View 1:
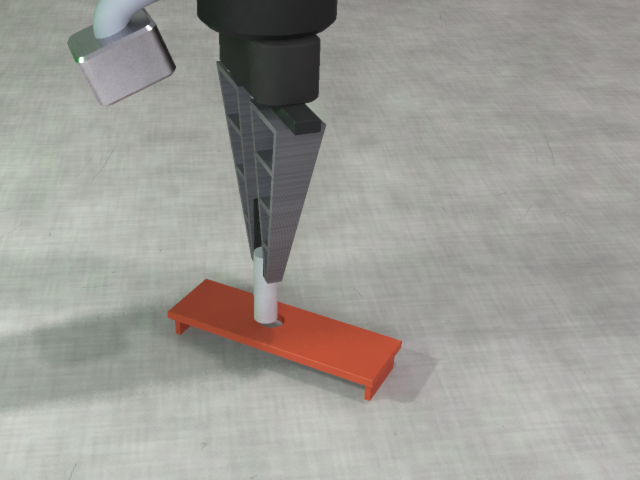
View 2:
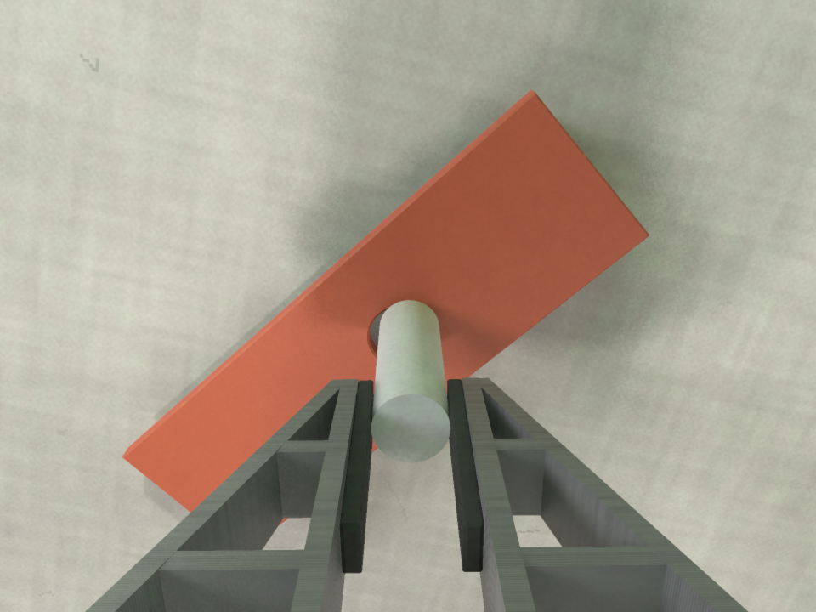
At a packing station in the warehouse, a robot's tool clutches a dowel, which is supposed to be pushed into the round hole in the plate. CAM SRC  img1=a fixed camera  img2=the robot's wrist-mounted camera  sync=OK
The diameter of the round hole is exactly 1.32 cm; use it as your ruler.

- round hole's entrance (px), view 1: (271, 319)
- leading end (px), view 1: (265, 316)
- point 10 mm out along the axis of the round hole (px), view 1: (271, 303)
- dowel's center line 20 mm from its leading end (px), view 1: (265, 284)
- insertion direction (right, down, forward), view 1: [-0.04, 0.86, 0.51]
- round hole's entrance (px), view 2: (400, 337)
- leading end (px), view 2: (409, 327)
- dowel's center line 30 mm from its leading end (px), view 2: (410, 400)
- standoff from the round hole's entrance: 0.12 cm
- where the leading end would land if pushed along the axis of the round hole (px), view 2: (409, 325)
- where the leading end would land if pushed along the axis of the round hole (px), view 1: (265, 318)
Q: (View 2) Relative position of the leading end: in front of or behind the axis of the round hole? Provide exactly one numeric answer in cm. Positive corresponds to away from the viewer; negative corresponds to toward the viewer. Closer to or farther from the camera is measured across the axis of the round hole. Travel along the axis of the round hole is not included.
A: -0.27
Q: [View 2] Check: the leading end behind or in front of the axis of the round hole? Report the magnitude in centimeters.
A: in front, 0.27 cm
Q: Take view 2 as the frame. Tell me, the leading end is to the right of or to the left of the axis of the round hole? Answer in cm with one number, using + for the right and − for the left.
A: +0.18
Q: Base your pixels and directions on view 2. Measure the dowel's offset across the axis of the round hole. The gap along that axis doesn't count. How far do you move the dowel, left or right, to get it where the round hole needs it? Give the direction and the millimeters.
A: 1.8 mm left
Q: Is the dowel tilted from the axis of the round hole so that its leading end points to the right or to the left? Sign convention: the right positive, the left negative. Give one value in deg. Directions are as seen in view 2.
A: 0
